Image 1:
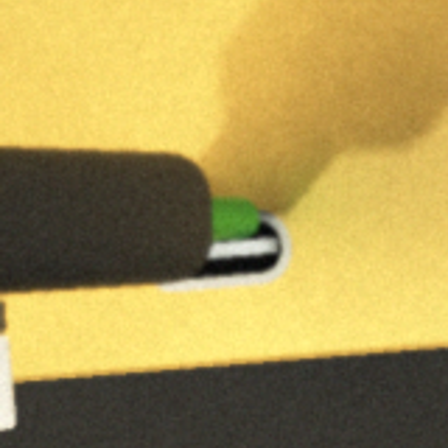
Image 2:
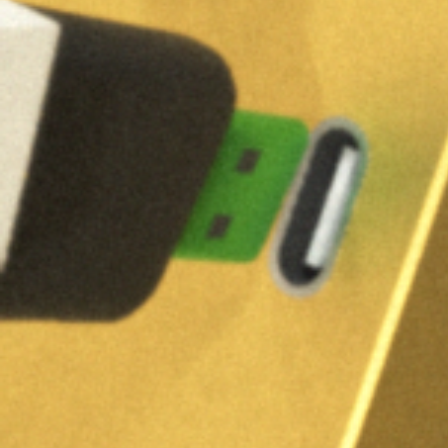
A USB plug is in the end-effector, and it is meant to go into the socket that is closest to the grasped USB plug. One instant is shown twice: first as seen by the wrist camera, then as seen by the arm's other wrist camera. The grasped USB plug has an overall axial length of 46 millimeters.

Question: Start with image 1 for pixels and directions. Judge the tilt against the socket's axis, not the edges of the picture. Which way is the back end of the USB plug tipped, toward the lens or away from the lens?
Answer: Toward the lens
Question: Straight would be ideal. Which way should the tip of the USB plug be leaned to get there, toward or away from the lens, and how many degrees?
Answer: Toward the lens, 4°
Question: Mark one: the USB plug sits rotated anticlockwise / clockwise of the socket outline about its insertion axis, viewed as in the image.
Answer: clockwise
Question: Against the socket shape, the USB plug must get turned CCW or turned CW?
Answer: CCW
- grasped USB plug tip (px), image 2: (272, 190)
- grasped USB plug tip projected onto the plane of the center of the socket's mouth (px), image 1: (215, 219)
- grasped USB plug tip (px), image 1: (194, 221)
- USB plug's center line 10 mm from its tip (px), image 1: (47, 223)
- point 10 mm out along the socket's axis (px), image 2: (150, 207)
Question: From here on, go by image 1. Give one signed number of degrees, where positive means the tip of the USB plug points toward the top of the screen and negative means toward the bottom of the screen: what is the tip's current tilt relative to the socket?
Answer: -3
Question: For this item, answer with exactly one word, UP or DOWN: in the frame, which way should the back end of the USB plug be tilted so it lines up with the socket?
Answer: DOWN
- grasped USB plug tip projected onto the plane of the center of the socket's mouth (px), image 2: (295, 191)
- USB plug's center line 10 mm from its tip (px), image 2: (93, 171)
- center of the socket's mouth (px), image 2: (319, 207)
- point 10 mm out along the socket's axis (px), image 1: (61, 267)
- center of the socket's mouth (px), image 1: (215, 250)
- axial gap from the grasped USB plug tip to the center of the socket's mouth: 1 mm
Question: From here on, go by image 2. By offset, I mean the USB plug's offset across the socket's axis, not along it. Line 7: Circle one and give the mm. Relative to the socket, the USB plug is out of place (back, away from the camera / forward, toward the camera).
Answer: Back, away from the camera, 2 mm
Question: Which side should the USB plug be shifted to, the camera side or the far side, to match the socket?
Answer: The camera side, 2 mm.
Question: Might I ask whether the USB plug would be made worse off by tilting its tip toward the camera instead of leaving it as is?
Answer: Yes
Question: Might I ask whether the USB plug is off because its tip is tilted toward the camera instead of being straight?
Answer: Yes
